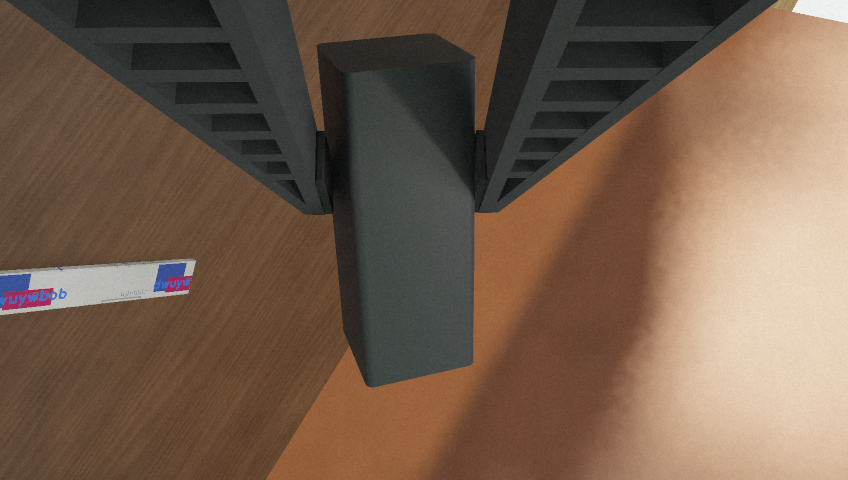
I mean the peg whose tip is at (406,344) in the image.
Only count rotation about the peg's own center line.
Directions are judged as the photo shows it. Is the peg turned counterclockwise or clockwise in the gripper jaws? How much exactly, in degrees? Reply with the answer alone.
16° counterclockwise

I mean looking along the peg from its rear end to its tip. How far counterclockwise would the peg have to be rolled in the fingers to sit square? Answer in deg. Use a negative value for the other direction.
-16

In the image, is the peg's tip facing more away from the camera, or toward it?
Away

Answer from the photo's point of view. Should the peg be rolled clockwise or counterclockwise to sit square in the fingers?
Clockwise
